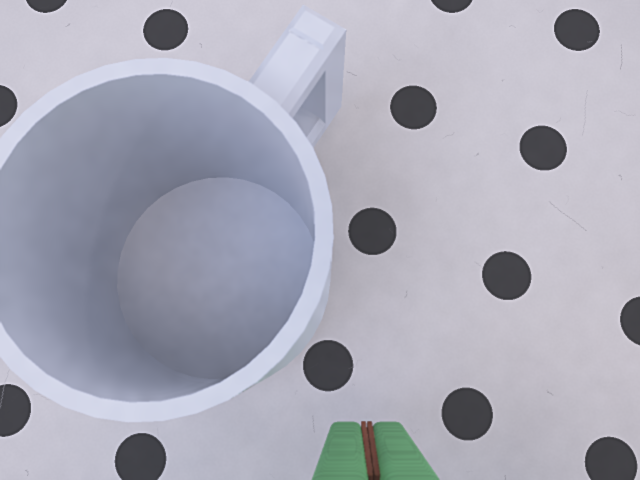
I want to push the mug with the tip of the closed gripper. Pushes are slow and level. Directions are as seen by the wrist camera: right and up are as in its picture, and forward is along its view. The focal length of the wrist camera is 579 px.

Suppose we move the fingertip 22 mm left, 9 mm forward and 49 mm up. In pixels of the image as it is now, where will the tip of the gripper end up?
(279, 246)

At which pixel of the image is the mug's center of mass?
(211, 243)

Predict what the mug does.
It slides, and turns counterclockwise by about 15° (seen from above).

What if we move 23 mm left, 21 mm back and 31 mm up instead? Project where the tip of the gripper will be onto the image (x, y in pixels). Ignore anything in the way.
(264, 329)
